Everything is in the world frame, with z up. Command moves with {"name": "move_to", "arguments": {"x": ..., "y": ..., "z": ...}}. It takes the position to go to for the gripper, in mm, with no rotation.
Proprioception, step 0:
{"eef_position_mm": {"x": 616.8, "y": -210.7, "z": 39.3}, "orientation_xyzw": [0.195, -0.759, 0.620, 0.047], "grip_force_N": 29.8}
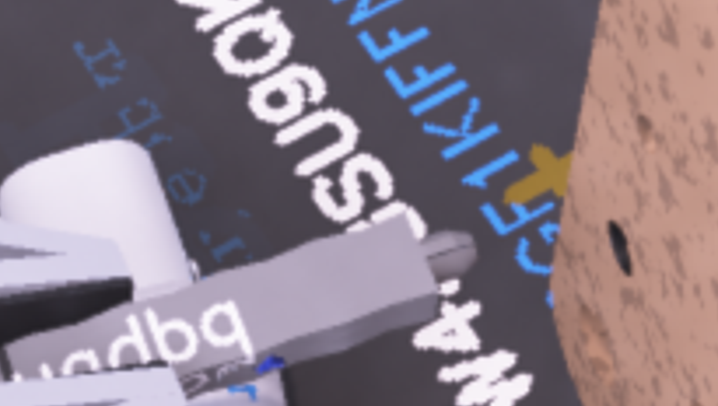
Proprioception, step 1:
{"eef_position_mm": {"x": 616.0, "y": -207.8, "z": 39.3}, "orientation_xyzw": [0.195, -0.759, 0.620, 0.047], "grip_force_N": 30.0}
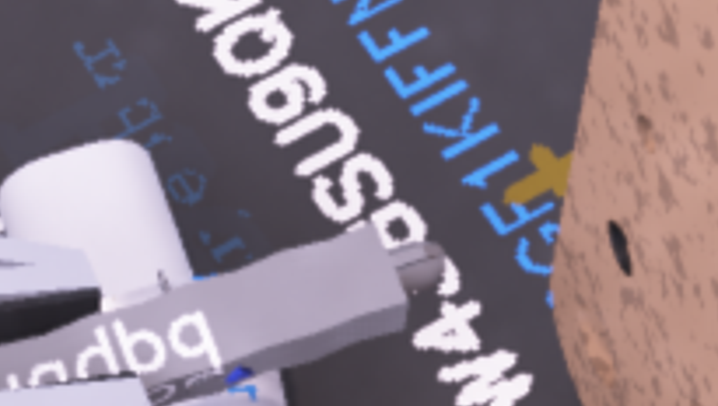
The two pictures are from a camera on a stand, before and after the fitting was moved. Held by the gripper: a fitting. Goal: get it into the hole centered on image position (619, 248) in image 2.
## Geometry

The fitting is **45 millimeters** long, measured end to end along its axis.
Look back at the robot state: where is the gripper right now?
{"x": 616.0, "y": -207.8, "z": 39.3}
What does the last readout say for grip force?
30.0 N
